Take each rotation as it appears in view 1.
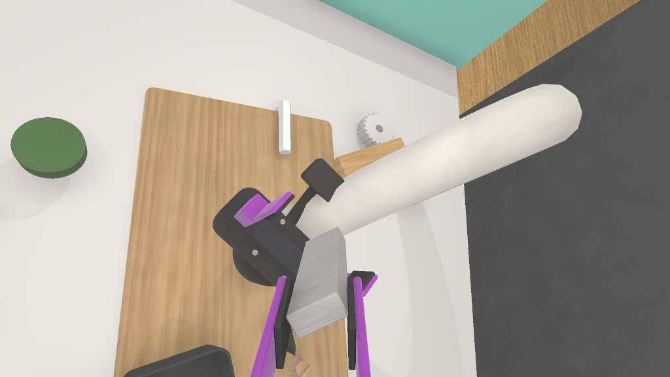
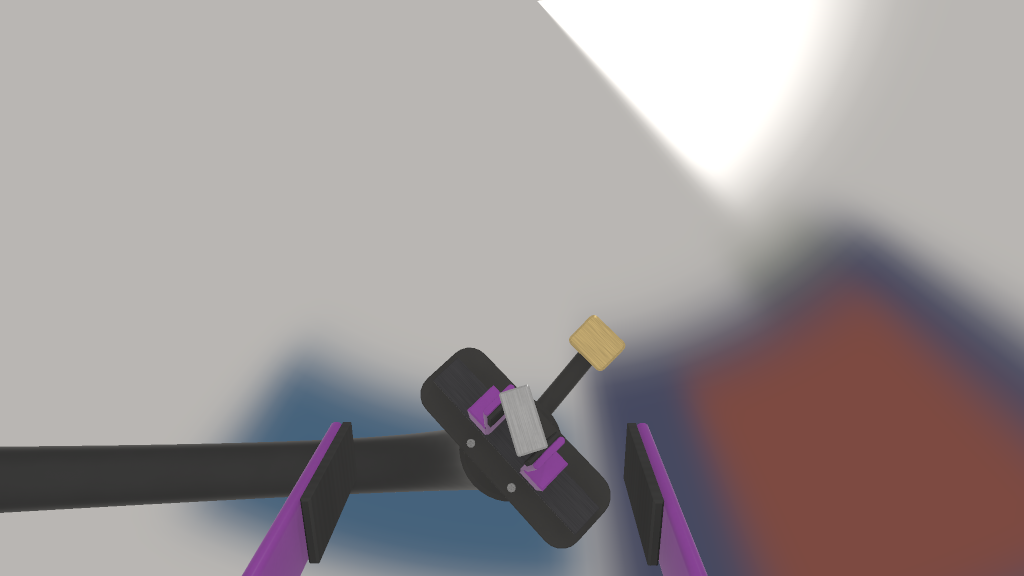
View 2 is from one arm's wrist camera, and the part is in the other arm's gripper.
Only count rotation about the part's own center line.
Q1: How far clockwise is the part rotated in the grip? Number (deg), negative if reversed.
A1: -27
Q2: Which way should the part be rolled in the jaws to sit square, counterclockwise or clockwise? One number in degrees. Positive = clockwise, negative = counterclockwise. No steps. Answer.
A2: 27
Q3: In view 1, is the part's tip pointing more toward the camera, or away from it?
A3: away
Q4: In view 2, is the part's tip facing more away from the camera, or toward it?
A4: toward
